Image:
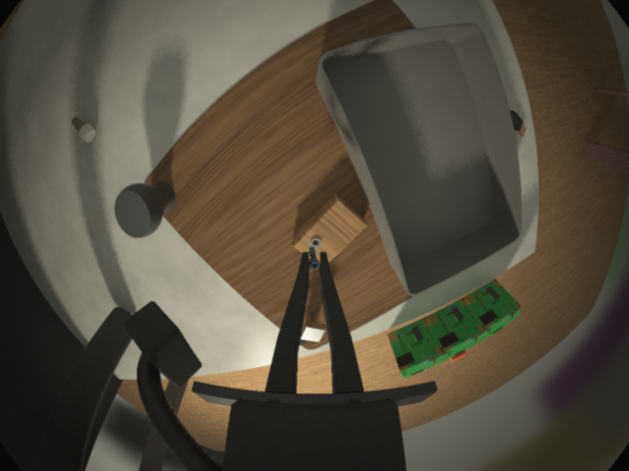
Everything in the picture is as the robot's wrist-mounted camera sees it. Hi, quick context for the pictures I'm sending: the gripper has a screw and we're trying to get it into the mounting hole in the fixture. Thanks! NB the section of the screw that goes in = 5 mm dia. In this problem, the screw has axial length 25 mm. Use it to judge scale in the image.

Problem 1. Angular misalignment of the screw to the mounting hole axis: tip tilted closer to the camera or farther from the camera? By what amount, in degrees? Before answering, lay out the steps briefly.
Tip at [311, 249]
20 mm back along its center line: [314, 261]
If it were straight, that would be at [312, 262]
The difference has a component of 0.1 px farther from the camera
At about 1.14 px/mm, that's 0.1 / 1.14 = 0.1 mm
Its back end leans asin(0.1 / 20) = 0° that way
Answer: 0°
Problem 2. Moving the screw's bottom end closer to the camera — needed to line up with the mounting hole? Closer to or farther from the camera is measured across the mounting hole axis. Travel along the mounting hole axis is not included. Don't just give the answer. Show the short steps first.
Tip at [311, 249], mounting hole at [315, 243]
Gap along the axis ≈ 23.7 mm
Pushed straight in, it lands at [311, 236]
Its miss has a component of 6.8 px closer to the camera
Scale that way ≈ 0.98 px/mm
Offset = 6.8 / 0.98 = 6.9 mm
Answer: no
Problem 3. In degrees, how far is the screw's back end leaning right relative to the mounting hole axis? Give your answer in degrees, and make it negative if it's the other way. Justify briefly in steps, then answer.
Tip at [311, 249]
20 mm back along its center line: [314, 261]
If it were straight, that would be at [312, 262]
The difference has a component of 1.6 px right
At about 1.34 px/mm, that's 1.6 / 1.34 = 1.2 mm
Its back end leans asin(1.2 / 20) = 3° that way, so its tip points left
Answer: 3
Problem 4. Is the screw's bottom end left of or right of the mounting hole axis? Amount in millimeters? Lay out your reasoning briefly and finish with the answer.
Tip at [311, 249], mounting hole at [315, 243]
Gap along the axis ≈ 23.7 mm
Pushed straight in, it lands at [311, 236]
Its miss has a component of 4.3 px left
Scale that way ≈ 1.09 px/mm
Offset = 4.3 / 1.09 = 3.9 mm
Answer: left, 3.9 mm
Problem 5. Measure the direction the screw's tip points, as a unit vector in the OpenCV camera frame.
[-0.10, -0.42, 0.90]
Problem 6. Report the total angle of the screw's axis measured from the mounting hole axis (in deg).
3°
